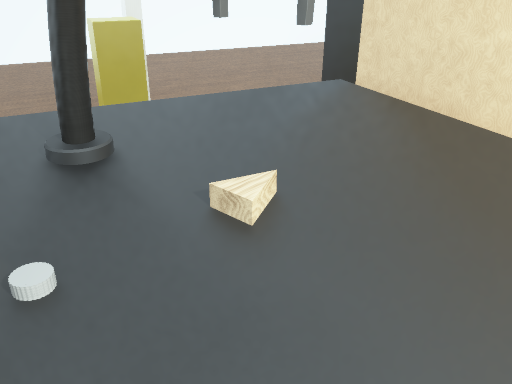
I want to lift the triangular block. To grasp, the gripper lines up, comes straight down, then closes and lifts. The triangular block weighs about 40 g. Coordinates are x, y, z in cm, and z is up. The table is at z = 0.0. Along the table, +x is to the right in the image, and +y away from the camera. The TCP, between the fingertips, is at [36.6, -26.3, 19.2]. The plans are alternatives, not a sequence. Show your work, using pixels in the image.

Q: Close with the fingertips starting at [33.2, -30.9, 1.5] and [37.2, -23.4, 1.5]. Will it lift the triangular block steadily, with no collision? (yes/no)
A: Open fingertips: [224, 214] and [263, 182]
Their height above the table: 1.5 cm
Way in: a finger hits the triangular block at [268, 173].
Answer: no

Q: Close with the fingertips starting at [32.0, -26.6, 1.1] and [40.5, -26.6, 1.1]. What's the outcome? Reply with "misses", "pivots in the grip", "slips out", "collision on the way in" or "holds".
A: Open fingertips: [216, 198] and [295, 199]
Their height above the table: 1.1 cm
Way in: a finger hits the triangular block at [215, 182].
Answer: collision on the way in

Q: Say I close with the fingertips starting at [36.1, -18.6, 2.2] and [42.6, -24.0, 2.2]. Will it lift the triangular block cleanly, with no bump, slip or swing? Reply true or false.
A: Open fingertips: [254, 160] and [312, 179]
Their height above the table: 2.2 cm
Way in: clear.
Between the pads: nothing. They close 0.8 cm to the side of it.
Answer: false
